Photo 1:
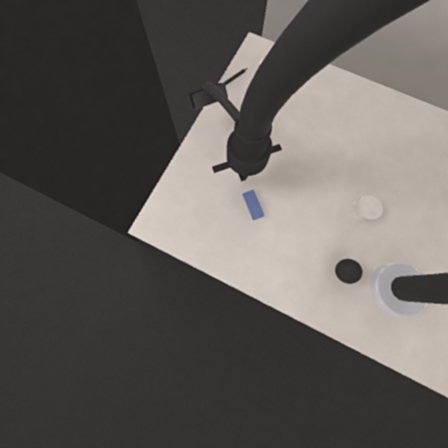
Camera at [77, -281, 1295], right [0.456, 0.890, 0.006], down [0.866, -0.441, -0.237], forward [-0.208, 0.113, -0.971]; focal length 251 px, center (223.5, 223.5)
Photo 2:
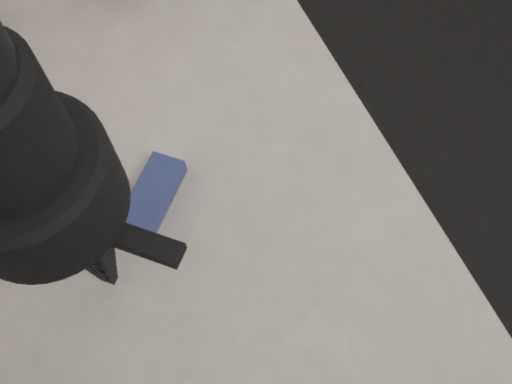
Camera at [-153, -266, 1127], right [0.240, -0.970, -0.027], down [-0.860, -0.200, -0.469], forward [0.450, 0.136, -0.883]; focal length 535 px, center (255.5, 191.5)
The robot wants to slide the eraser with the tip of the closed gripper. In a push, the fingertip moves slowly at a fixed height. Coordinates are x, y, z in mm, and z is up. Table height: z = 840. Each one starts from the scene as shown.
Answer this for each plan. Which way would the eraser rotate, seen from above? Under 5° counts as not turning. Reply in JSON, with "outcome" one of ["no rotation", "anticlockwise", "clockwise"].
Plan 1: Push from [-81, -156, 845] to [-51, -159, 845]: {"outcome": "no rotation"}
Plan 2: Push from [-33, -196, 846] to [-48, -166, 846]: {"outcome": "clockwise"}
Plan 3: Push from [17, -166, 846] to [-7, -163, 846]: {"outcome": "no rotation"}
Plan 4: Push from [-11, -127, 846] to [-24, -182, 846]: {"outcome": "clockwise"}
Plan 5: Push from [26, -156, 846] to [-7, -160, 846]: {"outcome": "no rotation"}
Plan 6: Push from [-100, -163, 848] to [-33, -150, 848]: {"outcome": "clockwise"}
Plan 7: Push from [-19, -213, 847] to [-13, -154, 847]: {"outcome": "anticlockwise"}
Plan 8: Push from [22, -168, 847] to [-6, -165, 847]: {"outcome": "no rotation"}
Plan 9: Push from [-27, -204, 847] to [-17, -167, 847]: {"outcome": "anticlockwise"}
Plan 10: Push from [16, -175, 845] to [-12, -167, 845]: {"outcome": "no rotation"}
